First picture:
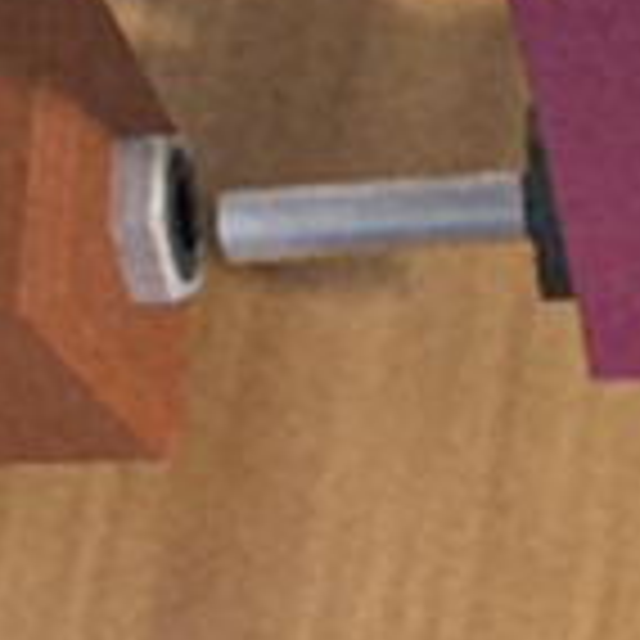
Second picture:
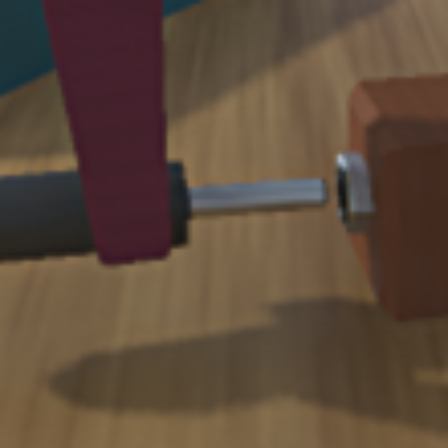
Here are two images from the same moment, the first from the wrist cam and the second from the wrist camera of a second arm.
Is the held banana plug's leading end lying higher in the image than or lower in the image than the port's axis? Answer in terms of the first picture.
lower
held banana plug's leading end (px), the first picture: [217, 228]
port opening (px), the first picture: [183, 216]
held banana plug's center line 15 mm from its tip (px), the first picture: [482, 209]
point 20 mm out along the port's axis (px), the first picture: [537, 204]
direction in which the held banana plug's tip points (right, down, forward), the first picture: [-1.00, 0.06, 0.07]
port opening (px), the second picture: [342, 194]
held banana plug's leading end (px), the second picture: [325, 193]
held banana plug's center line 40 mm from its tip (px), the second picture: [8, 219]
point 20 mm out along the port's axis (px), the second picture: [185, 211]
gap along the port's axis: 2.0 mm
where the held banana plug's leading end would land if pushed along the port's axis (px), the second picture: [341, 191]
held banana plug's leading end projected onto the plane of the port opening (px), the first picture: [182, 229]

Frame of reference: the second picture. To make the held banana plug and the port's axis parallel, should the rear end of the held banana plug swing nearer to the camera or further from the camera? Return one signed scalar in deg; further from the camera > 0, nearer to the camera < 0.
2

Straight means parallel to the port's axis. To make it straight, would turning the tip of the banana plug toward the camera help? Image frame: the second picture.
Yes

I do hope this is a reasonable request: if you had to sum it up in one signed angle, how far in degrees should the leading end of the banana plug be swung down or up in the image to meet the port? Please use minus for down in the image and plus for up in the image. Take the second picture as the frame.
+2°

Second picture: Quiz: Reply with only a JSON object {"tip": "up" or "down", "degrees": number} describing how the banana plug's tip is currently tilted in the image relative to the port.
{"tip": "down", "degrees": 2}
